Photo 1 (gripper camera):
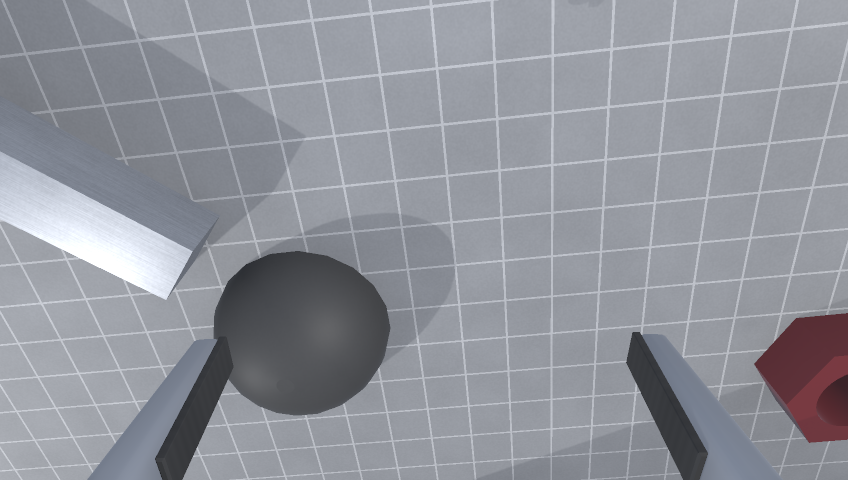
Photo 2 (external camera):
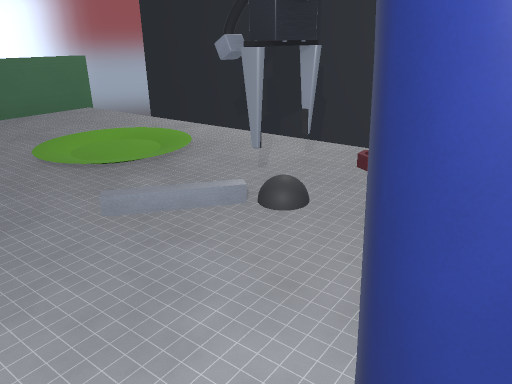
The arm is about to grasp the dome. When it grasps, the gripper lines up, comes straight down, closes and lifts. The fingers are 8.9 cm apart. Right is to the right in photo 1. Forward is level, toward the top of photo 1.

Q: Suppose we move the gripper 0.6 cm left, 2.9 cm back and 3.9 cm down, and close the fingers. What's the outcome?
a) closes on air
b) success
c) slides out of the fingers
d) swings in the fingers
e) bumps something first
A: e
